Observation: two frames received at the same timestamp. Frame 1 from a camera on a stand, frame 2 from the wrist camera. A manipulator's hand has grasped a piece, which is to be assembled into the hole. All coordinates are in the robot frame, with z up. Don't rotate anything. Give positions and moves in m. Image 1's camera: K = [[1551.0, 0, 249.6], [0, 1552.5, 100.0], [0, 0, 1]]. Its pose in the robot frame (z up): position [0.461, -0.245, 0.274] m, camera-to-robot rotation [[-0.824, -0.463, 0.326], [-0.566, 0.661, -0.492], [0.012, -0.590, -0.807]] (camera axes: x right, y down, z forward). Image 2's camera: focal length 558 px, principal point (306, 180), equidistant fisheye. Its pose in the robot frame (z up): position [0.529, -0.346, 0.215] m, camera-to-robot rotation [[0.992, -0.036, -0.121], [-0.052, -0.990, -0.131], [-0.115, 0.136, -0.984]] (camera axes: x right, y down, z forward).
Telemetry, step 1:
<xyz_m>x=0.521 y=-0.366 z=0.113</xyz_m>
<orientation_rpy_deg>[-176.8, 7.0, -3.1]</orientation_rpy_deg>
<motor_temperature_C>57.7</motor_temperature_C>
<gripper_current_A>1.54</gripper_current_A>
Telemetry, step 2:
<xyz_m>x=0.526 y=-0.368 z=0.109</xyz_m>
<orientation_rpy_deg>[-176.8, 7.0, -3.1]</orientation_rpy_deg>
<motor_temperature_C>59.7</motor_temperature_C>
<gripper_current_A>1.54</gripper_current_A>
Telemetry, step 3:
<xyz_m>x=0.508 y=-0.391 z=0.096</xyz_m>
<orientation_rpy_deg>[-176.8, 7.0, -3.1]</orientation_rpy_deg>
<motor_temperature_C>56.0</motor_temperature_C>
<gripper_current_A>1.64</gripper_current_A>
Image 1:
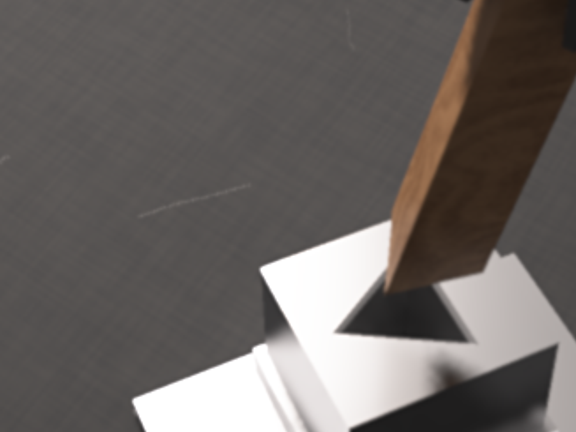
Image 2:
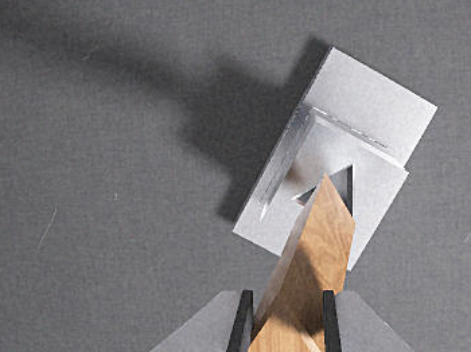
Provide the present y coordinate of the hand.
-0.391
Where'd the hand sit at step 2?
x=0.526 y=-0.368 z=0.109
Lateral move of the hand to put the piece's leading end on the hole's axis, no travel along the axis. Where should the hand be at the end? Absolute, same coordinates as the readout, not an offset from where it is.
x=0.511 y=-0.394 z=0.095
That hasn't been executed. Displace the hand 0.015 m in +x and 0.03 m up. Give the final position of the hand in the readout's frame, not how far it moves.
x=0.523 y=-0.391 z=0.126
